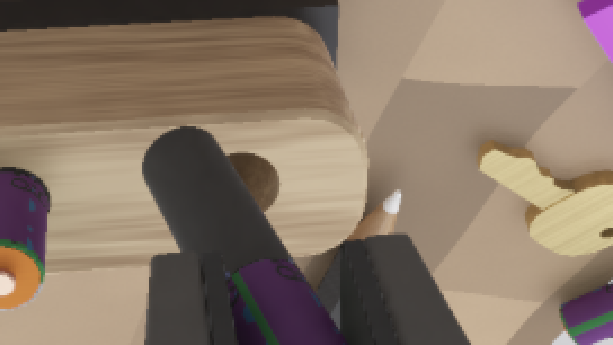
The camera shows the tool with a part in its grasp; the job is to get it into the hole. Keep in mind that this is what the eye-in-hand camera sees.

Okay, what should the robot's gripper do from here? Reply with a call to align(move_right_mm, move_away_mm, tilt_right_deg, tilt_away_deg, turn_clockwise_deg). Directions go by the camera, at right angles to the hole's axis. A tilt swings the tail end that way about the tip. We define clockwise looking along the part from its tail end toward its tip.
align(7.0, 10.2, -13, -2, 0)
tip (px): (180, 160)
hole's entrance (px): (239, 187)
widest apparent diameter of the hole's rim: 82 px
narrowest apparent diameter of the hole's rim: 68 px
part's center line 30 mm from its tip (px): (266, 308)
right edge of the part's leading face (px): (217, 148)
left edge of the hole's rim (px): (198, 194)
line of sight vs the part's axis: 37°
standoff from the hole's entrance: 6.6 mm
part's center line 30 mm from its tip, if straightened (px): (201, 318)
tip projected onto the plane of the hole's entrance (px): (176, 133)
